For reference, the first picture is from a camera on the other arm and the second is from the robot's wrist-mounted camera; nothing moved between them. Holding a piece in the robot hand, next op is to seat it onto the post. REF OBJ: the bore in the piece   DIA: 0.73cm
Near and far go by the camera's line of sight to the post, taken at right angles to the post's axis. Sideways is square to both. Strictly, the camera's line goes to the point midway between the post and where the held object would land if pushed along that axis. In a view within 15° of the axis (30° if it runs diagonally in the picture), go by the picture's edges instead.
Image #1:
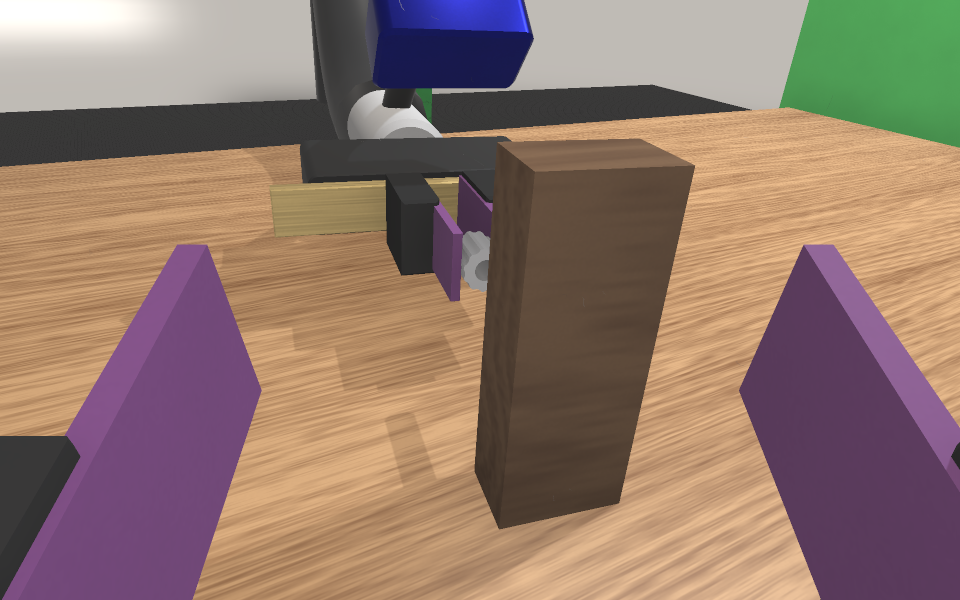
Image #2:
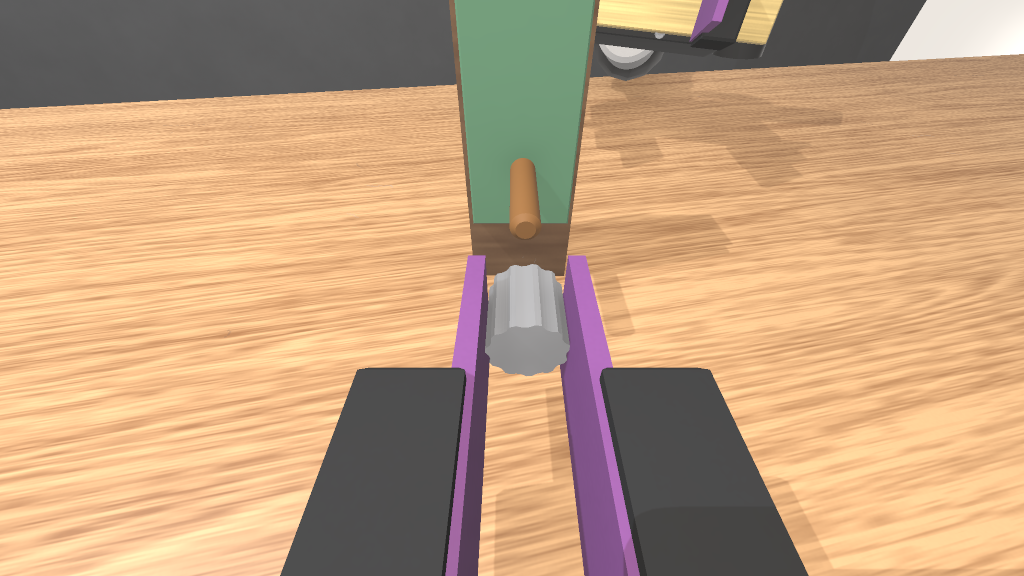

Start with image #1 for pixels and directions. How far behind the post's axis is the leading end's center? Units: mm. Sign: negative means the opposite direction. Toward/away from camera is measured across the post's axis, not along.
5.8
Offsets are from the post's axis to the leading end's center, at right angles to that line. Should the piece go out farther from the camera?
No
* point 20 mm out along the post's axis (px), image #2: (528, 294)
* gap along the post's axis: 11.8 mm
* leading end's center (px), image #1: (486, 270)
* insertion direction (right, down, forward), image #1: [0.30, 0.47, -0.83]
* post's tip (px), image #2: (525, 230)
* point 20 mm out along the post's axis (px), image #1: (479, 239)
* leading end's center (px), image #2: (525, 291)
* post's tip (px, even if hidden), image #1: (499, 266)
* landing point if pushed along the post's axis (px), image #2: (524, 256)
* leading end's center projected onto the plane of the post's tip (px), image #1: (498, 287)
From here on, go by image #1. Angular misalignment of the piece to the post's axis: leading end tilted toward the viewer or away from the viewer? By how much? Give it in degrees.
1° toward
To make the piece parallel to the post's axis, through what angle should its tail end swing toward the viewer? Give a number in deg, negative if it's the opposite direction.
1
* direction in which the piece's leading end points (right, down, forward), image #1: [0.30, 0.46, -0.84]
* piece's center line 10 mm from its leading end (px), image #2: (526, 329)
